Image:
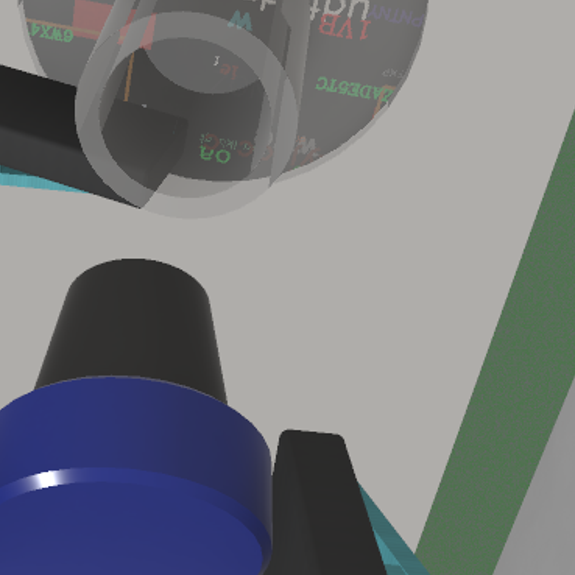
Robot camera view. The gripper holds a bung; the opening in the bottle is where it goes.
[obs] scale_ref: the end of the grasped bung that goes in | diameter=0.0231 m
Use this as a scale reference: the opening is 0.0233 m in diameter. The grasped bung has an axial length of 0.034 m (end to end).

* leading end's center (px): (137, 307)
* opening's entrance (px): (184, 121)
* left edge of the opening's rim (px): (100, 98)
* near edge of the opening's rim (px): (206, 40)
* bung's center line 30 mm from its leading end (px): (120, 521)
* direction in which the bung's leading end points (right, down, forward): [0.08, -0.82, 0.56]
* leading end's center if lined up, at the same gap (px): (152, 232)
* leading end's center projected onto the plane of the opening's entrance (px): (169, 192)
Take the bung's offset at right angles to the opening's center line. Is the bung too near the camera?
No
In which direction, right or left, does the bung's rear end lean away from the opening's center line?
right
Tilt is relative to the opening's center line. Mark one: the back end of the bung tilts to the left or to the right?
right
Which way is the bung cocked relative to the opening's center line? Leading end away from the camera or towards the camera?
towards
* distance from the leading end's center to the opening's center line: 11.1 mm
